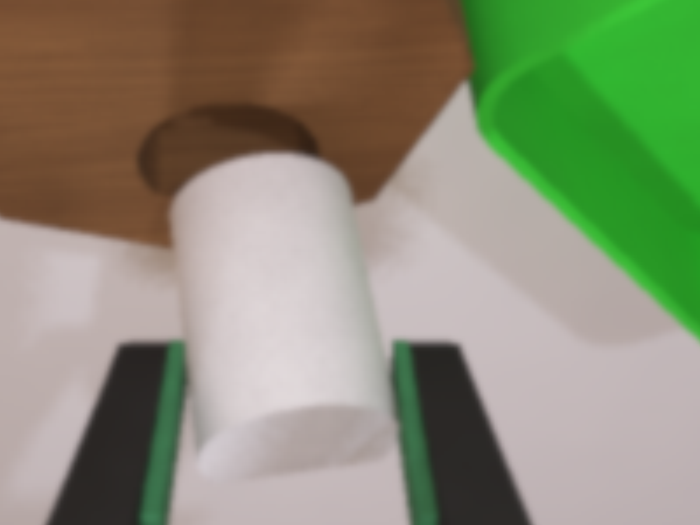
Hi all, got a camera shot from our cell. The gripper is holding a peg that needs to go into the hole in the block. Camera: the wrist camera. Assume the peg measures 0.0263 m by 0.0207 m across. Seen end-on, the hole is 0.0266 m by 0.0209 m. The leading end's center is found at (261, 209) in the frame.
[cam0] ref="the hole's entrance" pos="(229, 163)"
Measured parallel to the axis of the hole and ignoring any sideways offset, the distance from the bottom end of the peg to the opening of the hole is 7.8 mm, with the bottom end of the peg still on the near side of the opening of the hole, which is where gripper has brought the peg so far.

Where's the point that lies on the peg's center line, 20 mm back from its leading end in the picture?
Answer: (280, 330)

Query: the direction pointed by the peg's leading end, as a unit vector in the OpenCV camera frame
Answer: [-0.15, -0.81, 0.56]

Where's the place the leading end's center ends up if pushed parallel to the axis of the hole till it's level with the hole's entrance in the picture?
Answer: (258, 166)

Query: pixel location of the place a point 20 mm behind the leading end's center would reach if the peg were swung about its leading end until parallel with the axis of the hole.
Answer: (268, 328)

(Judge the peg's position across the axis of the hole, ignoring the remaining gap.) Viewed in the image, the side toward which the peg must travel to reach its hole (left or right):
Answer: Left

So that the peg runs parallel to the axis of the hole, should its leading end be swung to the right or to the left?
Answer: right

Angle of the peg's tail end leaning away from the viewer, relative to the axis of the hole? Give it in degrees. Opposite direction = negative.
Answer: +2
